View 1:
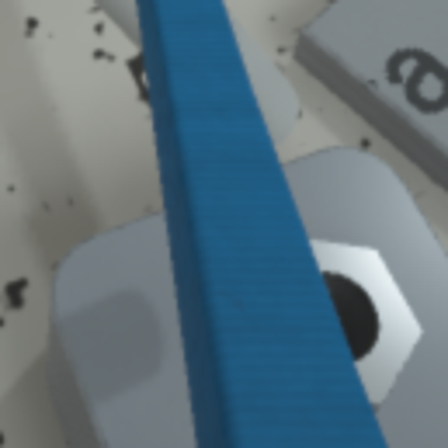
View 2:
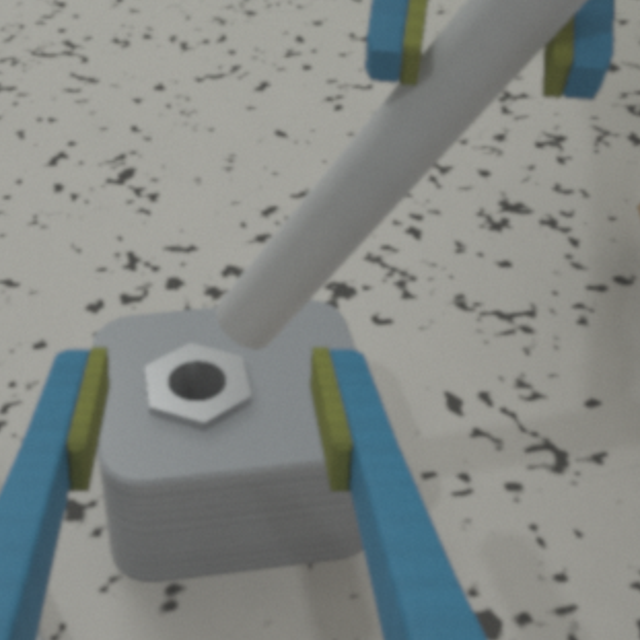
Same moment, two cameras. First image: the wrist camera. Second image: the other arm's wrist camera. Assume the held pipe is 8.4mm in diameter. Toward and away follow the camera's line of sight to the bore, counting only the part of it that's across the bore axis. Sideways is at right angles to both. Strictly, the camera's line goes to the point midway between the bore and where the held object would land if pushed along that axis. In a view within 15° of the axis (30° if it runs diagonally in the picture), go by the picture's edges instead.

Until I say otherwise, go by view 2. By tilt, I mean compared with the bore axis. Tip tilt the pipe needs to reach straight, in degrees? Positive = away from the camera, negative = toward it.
-9°
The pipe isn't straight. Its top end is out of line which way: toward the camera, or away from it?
toward
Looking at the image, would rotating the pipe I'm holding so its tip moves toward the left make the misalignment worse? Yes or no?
Yes
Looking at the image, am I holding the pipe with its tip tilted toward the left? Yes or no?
Yes
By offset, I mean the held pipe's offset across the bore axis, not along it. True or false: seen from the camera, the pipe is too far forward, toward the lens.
True
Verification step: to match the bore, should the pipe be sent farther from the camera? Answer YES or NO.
YES
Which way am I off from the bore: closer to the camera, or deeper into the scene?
Closer to the camera.
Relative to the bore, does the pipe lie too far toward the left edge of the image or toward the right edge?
It lies too far toward the right edge.
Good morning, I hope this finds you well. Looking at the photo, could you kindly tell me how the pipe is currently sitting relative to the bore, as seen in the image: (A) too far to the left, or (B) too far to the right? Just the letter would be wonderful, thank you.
B
